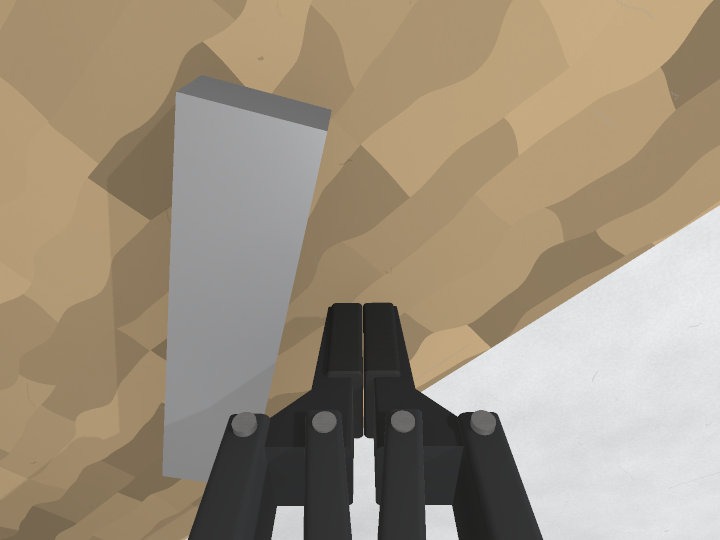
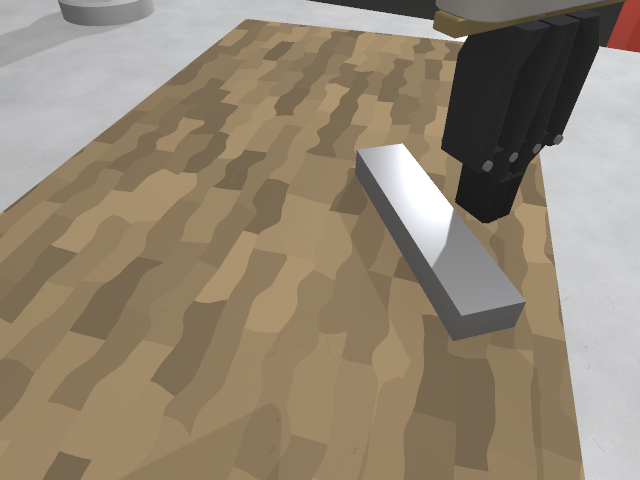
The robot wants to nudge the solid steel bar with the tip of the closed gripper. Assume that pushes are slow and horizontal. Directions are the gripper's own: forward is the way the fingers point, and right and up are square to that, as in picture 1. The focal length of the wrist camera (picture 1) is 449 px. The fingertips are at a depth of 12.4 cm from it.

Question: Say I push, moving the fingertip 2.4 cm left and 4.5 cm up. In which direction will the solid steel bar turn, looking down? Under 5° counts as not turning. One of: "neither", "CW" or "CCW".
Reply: CCW
